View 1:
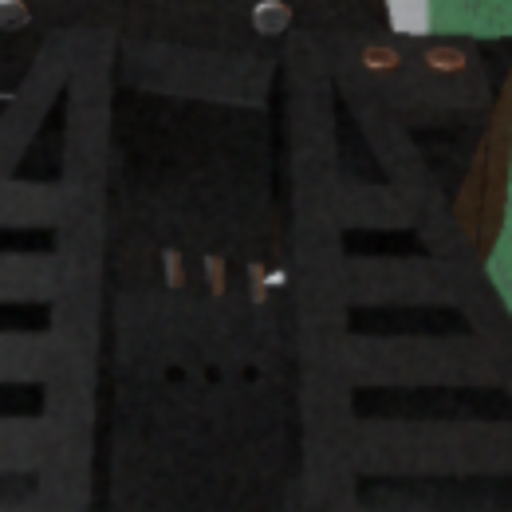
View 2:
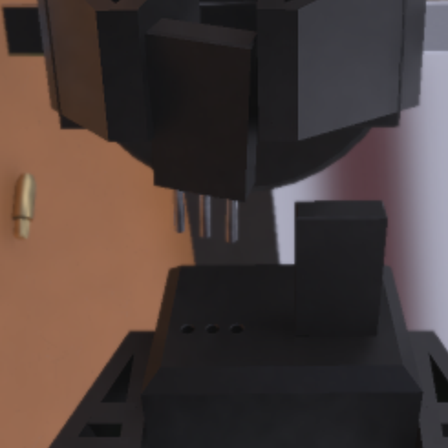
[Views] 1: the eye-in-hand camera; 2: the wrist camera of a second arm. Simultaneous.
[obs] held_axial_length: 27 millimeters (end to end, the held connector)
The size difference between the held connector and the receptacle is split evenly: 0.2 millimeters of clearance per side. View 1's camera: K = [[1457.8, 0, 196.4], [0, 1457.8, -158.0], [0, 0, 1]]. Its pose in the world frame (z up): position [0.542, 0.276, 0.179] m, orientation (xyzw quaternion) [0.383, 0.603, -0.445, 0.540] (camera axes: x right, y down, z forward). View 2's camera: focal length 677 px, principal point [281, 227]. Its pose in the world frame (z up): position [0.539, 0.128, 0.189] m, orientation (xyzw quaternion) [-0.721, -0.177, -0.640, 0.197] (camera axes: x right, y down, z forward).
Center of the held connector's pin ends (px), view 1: [216, 288]
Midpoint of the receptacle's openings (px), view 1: [213, 373]
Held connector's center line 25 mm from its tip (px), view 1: [197, 92]
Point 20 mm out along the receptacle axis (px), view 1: [216, 263]
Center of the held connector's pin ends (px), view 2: [205, 234]
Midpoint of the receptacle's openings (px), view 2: [212, 328]
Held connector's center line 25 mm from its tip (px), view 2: [204, 52]
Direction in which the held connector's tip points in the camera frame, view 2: [-0.06, 0.80, 0.60]
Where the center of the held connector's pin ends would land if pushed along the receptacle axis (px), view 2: [212, 328]
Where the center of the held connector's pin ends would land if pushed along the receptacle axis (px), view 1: [213, 373]

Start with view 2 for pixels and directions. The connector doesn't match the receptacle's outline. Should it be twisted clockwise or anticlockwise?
anticlockwise

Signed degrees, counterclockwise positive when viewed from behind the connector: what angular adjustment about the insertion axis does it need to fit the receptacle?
+13

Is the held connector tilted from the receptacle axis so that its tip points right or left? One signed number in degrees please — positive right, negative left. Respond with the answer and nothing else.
-3

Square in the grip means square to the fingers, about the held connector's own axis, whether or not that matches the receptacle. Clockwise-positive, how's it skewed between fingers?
+13°

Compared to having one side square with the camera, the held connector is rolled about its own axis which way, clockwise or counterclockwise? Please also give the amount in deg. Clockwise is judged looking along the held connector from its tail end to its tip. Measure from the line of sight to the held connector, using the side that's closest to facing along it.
Clockwise, 18°

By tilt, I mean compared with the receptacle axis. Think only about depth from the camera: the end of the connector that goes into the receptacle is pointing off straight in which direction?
Away from the camera

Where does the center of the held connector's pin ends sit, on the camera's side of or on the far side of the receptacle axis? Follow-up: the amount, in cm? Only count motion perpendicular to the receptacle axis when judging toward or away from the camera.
Far side, 0.01 cm
